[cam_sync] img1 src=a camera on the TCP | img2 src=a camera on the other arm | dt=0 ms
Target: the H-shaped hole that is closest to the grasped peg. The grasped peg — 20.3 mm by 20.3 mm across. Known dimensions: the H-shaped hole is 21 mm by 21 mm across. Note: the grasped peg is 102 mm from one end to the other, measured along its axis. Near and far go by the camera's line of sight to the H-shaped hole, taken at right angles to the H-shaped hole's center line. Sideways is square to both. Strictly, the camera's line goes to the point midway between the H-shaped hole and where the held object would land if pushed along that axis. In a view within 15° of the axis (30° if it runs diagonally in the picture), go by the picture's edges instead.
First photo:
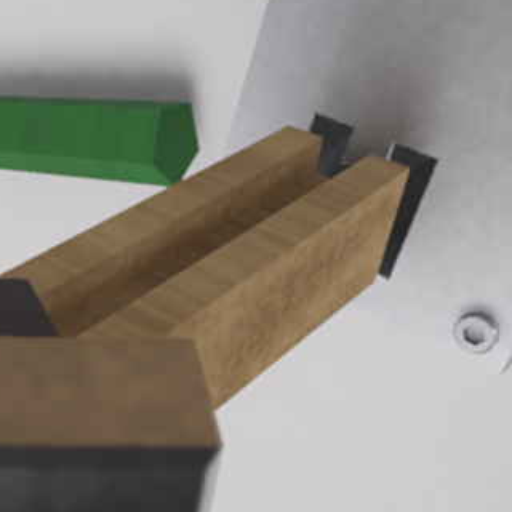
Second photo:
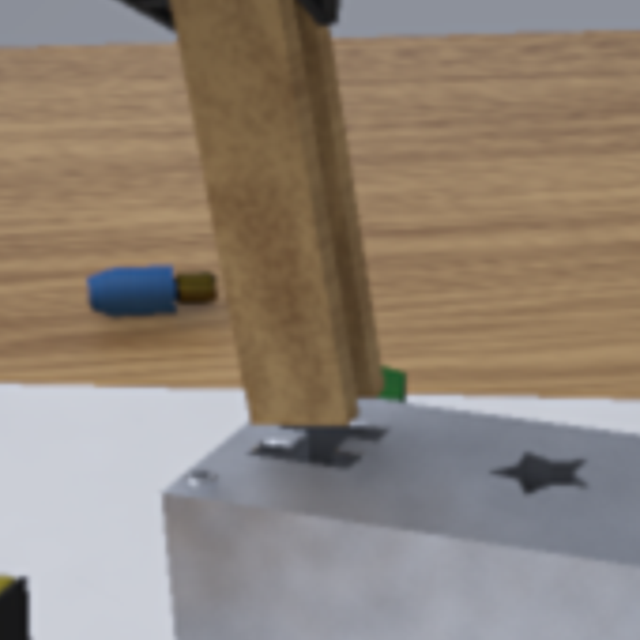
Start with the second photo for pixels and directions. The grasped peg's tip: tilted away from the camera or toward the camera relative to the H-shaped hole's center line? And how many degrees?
toward, 3 degrees
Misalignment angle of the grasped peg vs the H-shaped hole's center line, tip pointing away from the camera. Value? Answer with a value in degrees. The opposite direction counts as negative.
-3
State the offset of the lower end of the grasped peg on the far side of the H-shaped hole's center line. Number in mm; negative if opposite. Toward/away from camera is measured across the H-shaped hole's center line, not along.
0.1
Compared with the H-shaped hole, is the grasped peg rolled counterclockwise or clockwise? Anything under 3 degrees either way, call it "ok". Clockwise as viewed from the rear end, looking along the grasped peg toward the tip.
ok
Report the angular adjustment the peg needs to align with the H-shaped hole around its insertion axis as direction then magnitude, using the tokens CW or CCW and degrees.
CW 2
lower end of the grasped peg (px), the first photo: (331, 203)
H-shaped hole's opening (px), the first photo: (351, 195)
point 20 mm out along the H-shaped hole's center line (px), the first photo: (294, 220)
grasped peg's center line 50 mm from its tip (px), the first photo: (146, 324)
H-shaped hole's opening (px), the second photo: (320, 440)
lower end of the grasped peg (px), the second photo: (318, 407)
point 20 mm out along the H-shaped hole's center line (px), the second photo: (315, 345)
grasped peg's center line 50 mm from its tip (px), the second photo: (275, 152)
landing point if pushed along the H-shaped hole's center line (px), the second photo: (320, 440)
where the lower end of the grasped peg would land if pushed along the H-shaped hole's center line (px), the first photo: (350, 194)
